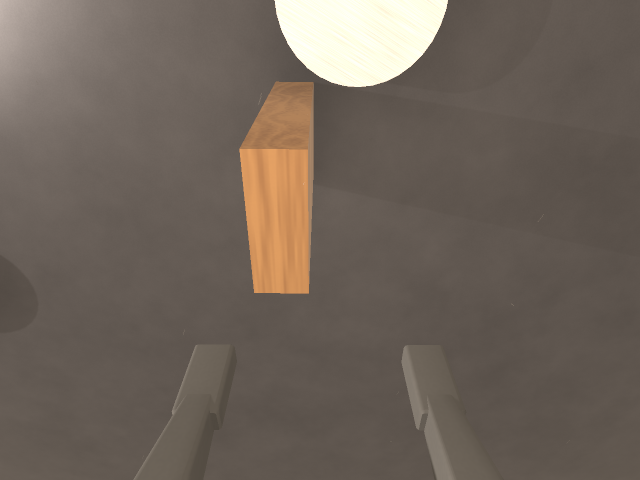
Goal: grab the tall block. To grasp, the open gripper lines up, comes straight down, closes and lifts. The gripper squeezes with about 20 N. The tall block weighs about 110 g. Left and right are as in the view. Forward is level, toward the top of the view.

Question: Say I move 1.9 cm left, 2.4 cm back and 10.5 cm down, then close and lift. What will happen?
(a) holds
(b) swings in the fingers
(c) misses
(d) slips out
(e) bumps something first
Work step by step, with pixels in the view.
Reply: Open fingertips: (243, 229) and (325, 229)
Their height above the table: 8.2 cm
Way in: clear.
The fingers overlap it by 4.6 cm from their tips.
Width at the pads: 2.3 cm
Once gripped, the pads press on it head-on.
Weight: about 110 g
Center of mass: (289, 167), 2.7 cm horizontally from the middle of where it's gripped
The pads can hold that.
Answer: a

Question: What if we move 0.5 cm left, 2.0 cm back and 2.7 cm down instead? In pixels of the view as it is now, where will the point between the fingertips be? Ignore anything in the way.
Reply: (305, 332)

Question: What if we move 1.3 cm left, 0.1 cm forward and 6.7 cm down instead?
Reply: (286, 223)

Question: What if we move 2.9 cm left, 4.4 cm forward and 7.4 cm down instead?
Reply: (239, 111)

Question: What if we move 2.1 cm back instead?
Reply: (319, 404)

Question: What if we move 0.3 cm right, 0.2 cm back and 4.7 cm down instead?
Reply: (329, 257)

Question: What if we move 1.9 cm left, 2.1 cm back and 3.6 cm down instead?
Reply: (267, 318)
